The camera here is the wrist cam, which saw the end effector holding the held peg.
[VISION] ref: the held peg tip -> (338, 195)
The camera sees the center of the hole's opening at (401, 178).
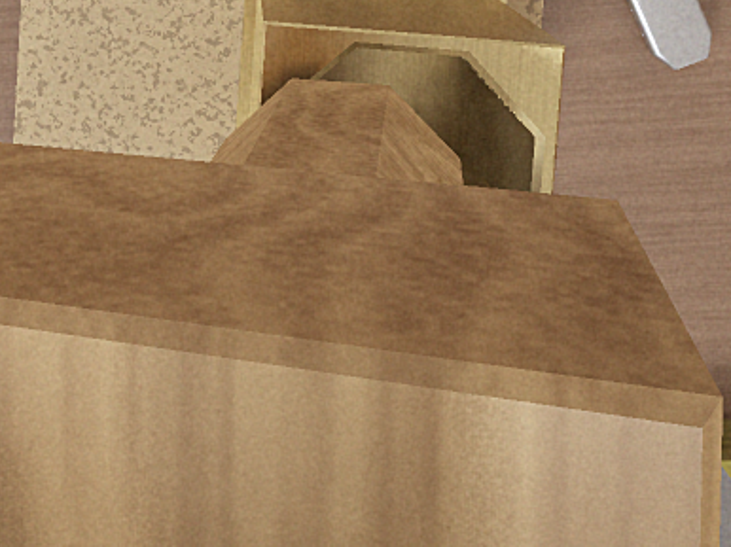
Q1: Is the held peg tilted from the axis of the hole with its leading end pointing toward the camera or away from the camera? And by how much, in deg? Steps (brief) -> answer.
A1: Leading end at (338, 195)
50 mm back along its center line: (293, 381)
If it were straight, that would be at (392, 401)
The difference has a component of 41.7 px toward the camera
At about 11.48 px/mm, that's 41.7 / 11.48 = 3.6 mm
Its tail end leans asin(3.6 / 50) = 4° that way, so its leading end points away from the camera
Final answer: away, 4 deg

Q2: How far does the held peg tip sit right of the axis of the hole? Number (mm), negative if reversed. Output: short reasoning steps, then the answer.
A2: Leading end at (338, 195), hole at (401, 178)
Gap along the axis ≈ 5.0 mm
Pushed straight in, it lands at (335, 183)
Its miss has a component of 63.9 px left
Scale that way ≈ 7.33 px/mm
Offset = 63.9 / 7.33 = 8.7 mm
Final answer: -8.7

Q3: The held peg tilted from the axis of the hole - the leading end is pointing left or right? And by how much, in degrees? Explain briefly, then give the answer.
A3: Leading end at (338, 195)
50 mm back along its center line: (293, 381)
If it were straight, that would be at (392, 401)
The difference has a component of 87.7 px left
At about 11.49 px/mm, that's 87.7 / 11.49 = 7.6 mm
Its tail end leans asin(7.6 / 50) = 9° that way, so its leading end points right
Final answer: right, 9 deg

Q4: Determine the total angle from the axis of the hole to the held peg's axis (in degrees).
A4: 10 deg
